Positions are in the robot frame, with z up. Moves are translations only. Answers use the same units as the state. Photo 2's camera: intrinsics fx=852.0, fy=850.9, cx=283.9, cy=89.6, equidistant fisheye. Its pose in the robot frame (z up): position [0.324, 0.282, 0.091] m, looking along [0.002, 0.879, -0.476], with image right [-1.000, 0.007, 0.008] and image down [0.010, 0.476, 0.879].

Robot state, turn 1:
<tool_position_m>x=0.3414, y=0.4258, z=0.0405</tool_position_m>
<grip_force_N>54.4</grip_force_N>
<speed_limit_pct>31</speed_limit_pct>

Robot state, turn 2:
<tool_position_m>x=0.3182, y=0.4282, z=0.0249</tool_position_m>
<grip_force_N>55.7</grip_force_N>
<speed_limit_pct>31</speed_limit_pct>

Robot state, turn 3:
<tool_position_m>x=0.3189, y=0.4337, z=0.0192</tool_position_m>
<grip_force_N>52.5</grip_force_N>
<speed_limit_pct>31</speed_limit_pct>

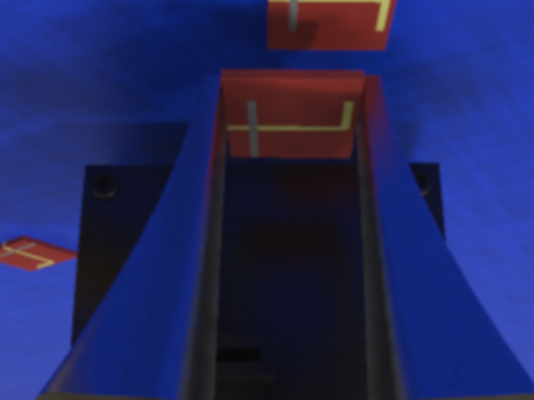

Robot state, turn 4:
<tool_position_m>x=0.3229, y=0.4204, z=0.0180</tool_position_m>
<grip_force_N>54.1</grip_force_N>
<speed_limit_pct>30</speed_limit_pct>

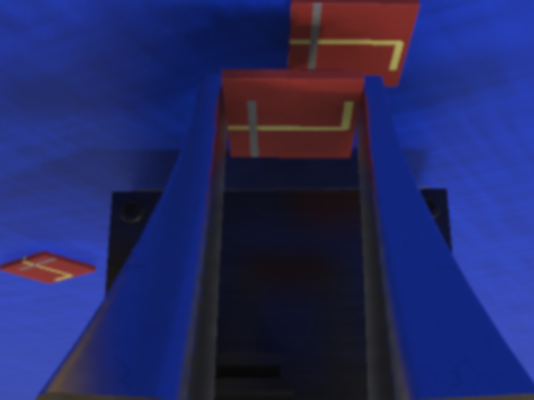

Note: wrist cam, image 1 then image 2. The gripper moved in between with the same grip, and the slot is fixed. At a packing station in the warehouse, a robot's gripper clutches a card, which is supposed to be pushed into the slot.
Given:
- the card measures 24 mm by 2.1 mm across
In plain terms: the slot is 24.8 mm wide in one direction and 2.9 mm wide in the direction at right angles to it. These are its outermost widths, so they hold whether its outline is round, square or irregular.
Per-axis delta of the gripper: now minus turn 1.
x=-0.0185, y=-0.0054, z=-0.0225
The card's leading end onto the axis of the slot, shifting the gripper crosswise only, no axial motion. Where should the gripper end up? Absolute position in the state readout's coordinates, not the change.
x=0.3379, y=0.4204, z=0.0578
